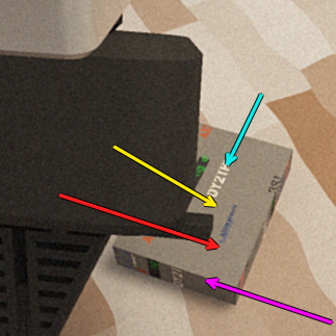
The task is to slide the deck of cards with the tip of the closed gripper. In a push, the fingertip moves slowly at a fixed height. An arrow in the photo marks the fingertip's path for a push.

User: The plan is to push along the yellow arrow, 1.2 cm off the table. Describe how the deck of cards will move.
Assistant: It slides along with almost no turn.
